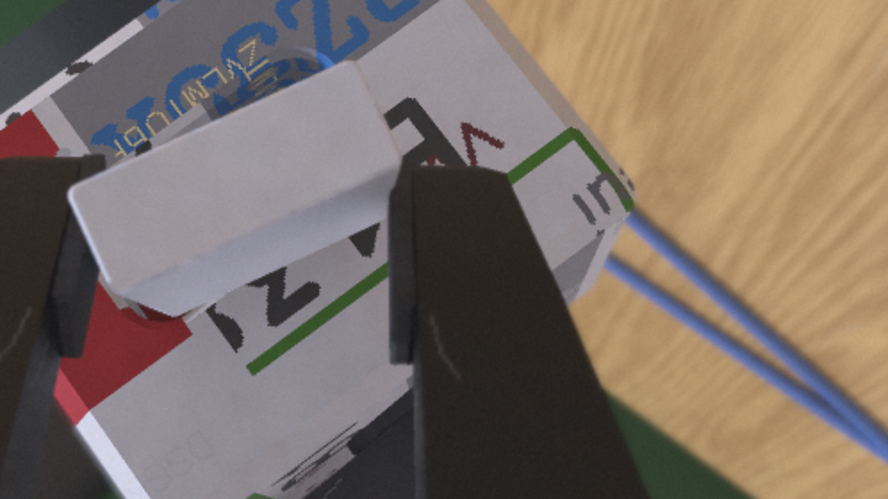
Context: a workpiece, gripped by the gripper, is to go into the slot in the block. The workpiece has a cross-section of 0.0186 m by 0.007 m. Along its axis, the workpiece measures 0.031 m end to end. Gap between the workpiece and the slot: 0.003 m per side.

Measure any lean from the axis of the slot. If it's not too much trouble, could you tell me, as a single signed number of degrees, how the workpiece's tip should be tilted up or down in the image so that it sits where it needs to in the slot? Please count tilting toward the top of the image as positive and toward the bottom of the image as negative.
-6°
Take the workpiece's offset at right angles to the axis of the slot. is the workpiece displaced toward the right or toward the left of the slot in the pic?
toward the right
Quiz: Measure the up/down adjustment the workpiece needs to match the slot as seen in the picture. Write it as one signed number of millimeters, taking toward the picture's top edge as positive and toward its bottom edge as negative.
+4.7 mm
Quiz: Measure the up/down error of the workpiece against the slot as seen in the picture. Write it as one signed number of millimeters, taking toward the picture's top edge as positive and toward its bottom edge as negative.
-4.7 mm
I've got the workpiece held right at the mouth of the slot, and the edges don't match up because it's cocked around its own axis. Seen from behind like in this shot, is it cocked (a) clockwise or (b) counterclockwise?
a
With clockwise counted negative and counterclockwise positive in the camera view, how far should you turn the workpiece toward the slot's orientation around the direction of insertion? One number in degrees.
+11°
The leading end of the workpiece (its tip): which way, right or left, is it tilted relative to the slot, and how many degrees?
Left, 4°
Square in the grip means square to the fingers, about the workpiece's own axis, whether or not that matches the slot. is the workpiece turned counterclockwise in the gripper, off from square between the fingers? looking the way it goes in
yes
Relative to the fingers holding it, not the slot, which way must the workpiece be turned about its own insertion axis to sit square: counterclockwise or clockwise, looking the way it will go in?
Clockwise
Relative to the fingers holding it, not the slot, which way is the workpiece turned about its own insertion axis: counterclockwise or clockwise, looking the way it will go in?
Counterclockwise
